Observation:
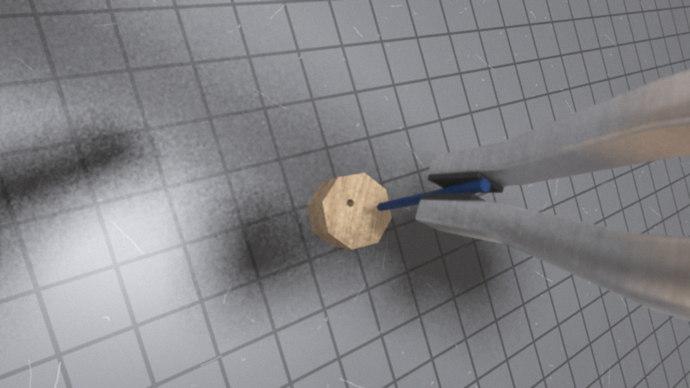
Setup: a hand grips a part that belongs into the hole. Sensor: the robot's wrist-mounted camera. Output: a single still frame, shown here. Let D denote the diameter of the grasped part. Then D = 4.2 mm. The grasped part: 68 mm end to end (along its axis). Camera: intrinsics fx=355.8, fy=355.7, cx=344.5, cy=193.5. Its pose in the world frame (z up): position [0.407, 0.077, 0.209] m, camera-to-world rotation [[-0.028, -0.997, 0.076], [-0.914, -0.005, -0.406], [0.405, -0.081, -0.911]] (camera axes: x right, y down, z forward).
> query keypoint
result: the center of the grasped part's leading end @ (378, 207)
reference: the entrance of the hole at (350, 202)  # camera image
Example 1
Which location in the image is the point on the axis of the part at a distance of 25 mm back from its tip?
(407, 201)

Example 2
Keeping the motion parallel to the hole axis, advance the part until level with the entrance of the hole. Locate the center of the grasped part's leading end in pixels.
(354, 209)

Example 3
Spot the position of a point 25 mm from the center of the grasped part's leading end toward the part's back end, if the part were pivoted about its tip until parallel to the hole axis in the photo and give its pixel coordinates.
(406, 204)

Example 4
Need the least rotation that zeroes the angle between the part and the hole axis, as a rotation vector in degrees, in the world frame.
[-1, -3, 0]

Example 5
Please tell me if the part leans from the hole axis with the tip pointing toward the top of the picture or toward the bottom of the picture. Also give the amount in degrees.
3° down

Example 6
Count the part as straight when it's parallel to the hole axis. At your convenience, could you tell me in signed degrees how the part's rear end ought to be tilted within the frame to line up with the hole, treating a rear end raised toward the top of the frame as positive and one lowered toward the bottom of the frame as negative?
-3°

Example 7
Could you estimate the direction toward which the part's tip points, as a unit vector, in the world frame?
[-0.06, 0.02, -1.00]

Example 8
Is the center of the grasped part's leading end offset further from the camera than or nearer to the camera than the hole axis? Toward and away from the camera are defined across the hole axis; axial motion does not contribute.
further

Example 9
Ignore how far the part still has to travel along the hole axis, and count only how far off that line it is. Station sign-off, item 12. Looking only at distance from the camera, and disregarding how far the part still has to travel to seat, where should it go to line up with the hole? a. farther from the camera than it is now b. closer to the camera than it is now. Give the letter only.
b

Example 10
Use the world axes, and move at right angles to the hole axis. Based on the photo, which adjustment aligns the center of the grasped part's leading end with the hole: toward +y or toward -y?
+y

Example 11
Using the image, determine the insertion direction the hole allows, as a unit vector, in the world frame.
[0.00, 0.00, -1.00]
